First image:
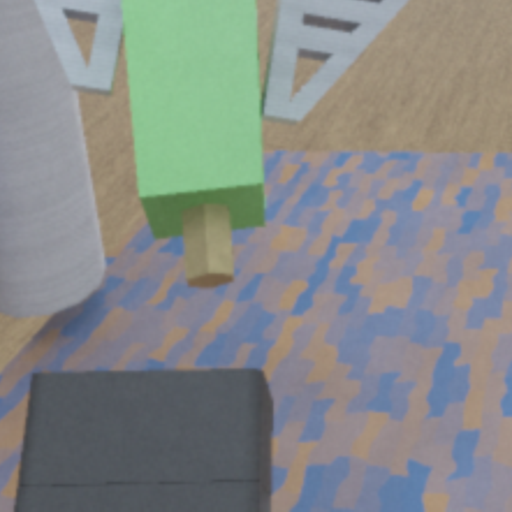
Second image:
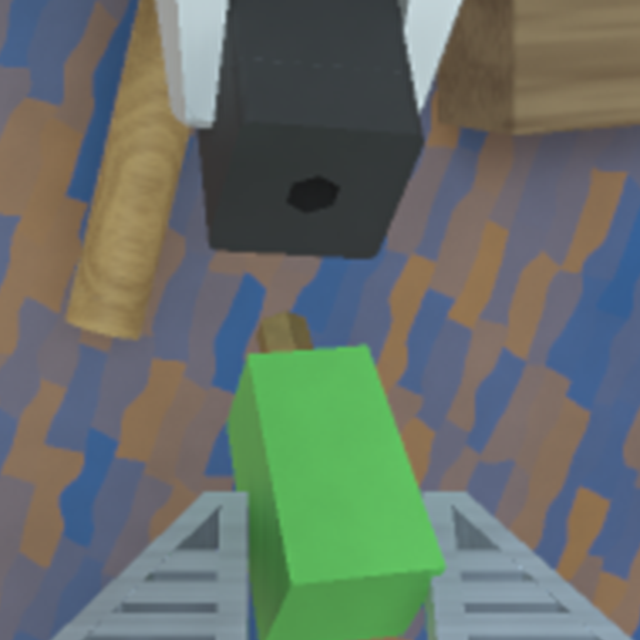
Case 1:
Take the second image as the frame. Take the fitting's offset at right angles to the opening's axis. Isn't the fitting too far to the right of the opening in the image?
No
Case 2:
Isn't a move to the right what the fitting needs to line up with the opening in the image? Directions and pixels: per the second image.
Yes
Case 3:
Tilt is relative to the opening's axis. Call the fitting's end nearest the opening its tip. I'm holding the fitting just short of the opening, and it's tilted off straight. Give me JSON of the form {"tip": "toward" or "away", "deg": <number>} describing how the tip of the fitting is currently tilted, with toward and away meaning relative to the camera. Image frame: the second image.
{"tip": "toward", "deg": 4}
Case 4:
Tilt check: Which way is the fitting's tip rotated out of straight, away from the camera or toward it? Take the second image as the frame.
The tip is rotated 4° toward the camera.
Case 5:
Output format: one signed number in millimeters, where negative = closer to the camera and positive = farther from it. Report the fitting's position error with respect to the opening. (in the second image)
6
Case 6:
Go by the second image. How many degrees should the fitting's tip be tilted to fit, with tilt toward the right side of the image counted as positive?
6°
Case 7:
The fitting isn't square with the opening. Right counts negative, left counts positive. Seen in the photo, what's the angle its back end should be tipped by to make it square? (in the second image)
6°
